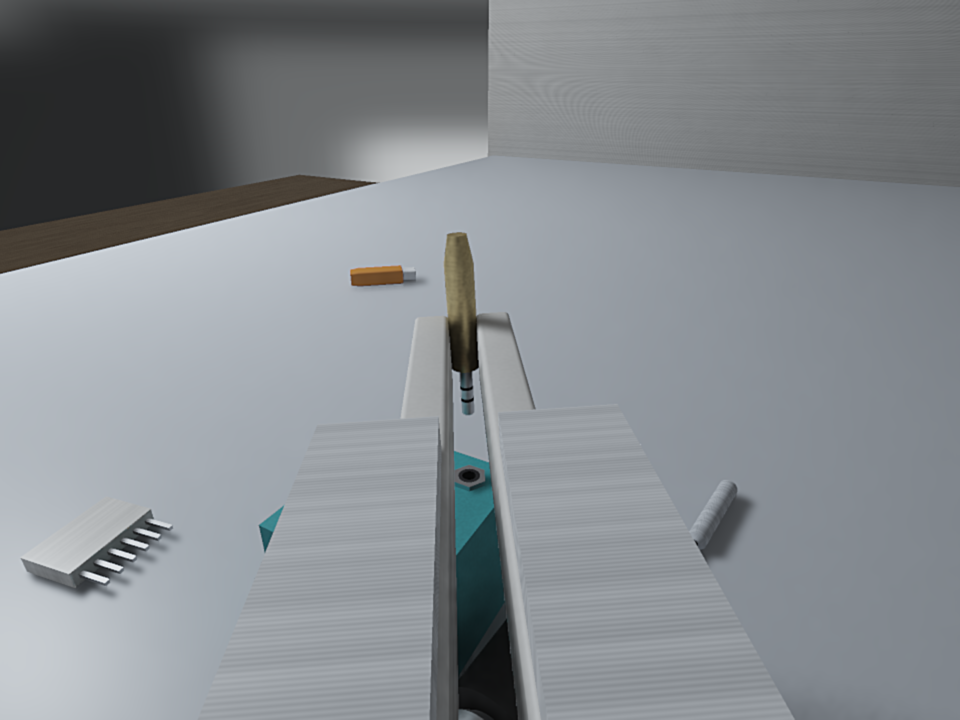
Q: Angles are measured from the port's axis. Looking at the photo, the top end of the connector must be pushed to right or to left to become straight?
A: right
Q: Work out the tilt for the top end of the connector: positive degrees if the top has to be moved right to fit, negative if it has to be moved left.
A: +2.9°
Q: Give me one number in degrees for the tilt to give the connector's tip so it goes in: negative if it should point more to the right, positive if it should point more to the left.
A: +2.9°
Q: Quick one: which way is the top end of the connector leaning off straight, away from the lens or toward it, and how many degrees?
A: Away from the lens, 2.2°
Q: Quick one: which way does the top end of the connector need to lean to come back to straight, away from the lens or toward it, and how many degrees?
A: Toward the lens, 2.2°
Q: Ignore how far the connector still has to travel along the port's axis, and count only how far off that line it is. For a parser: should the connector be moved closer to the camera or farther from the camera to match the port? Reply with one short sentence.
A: It should be moved closer to the camera.
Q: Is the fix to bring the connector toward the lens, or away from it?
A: Toward the lens, 5 mm.
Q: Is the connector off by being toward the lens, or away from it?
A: Away from the lens, 5 mm.
